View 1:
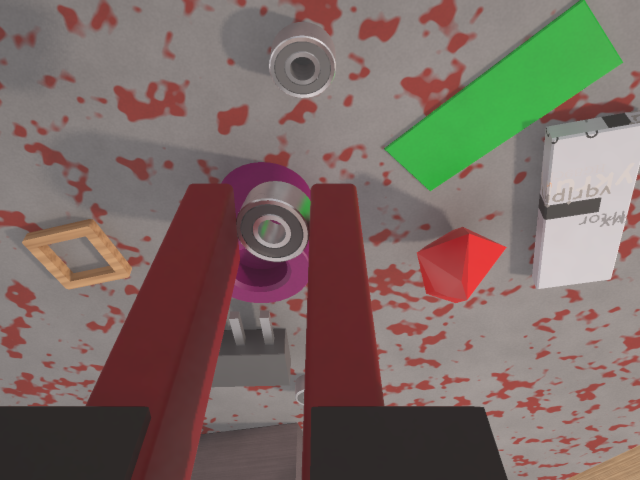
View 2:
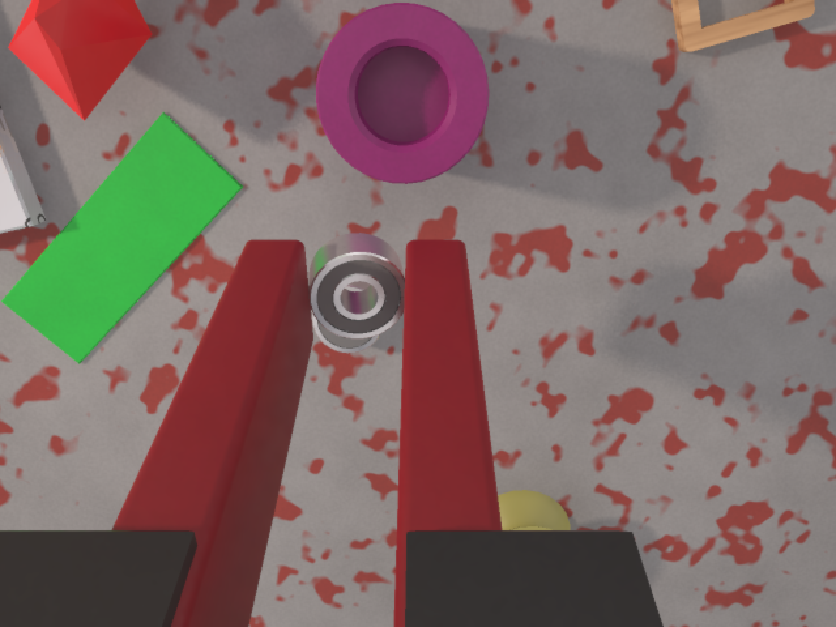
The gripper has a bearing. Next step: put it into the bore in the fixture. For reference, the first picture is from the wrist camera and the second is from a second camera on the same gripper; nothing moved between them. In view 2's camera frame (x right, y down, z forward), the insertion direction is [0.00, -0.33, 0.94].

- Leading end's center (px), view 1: x=279, y=212
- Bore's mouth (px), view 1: x=257, y=270
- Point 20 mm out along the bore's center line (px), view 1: x=251, y=327
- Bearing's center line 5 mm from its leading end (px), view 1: x=274, y=224
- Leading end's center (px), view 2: x=356, y=275
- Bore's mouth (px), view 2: x=402, y=97
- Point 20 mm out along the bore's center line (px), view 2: x=399, y=101
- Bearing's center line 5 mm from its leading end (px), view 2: x=358, y=288
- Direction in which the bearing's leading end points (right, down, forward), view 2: [-0.14, -0.50, 0.86]
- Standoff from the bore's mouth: 9 mm
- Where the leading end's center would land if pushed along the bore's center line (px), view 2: x=360, y=262
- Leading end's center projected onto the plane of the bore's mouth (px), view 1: x=281, y=188

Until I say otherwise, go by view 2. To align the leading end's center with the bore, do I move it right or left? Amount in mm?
8 mm right

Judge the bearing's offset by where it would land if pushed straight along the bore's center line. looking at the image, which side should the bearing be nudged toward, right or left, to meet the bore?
right

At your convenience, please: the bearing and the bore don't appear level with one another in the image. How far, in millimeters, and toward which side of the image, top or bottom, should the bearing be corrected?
Toward the top, 31 mm

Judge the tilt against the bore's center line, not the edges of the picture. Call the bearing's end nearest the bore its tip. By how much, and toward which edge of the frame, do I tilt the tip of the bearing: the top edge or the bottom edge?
11° toward the bottom edge

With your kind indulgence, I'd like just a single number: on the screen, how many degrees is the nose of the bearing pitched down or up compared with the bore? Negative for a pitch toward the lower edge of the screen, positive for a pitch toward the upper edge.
+11°

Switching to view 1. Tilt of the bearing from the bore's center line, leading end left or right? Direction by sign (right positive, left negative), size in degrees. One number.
9

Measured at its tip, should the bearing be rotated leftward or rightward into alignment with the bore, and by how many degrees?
Leftward, 9°

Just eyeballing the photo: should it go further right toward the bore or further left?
It should go further left.
